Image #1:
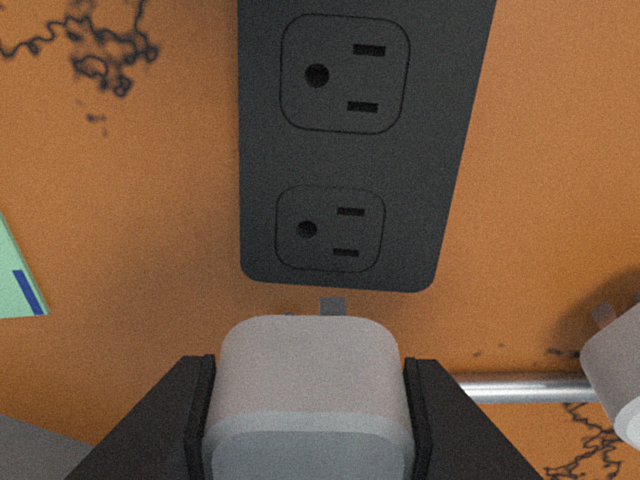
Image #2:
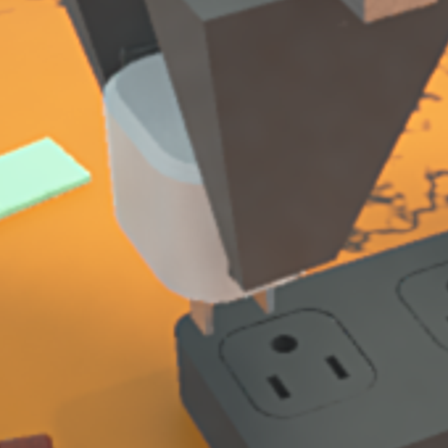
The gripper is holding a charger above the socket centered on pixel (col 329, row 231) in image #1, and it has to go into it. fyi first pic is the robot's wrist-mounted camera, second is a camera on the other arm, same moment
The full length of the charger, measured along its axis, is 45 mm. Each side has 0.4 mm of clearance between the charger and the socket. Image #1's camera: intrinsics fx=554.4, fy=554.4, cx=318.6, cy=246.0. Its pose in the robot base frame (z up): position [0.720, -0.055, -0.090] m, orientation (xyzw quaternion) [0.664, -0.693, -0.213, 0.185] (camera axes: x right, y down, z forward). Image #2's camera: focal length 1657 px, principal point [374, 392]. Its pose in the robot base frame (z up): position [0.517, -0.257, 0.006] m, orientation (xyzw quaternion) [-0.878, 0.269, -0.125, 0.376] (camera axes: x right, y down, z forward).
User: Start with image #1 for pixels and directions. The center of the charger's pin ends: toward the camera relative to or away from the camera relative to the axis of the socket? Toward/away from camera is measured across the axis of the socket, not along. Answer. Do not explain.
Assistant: away

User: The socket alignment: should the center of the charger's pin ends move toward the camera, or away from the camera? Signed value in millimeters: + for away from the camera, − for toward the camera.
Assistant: -14.0

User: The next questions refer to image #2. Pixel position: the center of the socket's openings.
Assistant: [296, 361]

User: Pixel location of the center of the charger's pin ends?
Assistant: [220, 298]

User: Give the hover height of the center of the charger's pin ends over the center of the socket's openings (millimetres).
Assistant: 19.1

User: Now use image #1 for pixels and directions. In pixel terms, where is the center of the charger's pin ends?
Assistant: [310, 318]

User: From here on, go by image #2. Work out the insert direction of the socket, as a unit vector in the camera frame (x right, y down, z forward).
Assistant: [-0.02, 0.73, 0.69]

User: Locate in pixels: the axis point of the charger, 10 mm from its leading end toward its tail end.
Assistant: [218, 258]

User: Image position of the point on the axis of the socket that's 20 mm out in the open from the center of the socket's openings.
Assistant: [295, 283]

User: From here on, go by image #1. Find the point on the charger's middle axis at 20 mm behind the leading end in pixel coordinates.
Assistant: [309, 377]

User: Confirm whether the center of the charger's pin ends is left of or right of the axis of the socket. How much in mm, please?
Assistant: 3.7 mm left

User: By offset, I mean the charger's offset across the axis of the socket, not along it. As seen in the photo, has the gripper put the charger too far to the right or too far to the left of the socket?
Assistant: It has put it too far to the left.

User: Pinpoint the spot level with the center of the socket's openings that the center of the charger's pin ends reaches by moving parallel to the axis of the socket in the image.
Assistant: [313, 273]

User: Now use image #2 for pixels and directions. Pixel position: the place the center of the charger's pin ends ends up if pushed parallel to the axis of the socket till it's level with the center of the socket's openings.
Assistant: [224, 373]
